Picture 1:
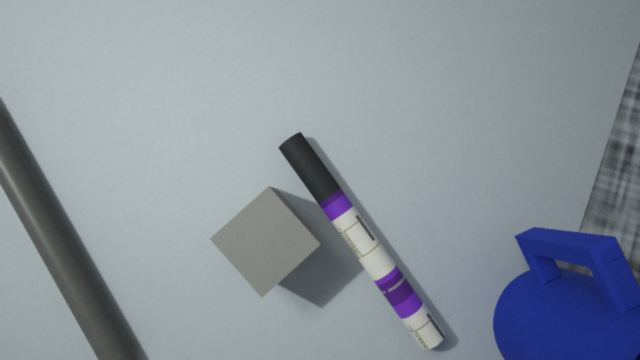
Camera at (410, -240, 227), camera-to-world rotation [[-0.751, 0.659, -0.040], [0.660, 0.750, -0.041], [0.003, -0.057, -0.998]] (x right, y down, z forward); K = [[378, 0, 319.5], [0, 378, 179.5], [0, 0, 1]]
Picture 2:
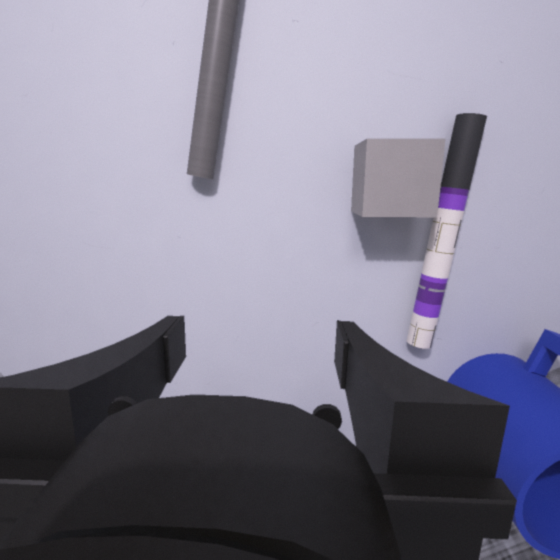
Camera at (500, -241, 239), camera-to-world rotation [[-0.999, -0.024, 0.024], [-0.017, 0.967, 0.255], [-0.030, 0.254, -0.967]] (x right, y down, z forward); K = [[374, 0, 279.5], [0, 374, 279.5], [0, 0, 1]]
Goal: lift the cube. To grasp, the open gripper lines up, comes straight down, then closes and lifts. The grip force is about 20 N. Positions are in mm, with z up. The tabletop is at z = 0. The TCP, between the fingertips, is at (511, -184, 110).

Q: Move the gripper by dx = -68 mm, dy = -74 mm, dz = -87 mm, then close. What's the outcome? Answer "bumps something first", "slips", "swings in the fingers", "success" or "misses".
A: success

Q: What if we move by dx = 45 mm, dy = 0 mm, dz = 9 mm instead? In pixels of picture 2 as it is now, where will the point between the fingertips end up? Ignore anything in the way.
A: (132, 345)

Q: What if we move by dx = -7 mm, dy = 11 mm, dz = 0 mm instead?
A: (278, 365)
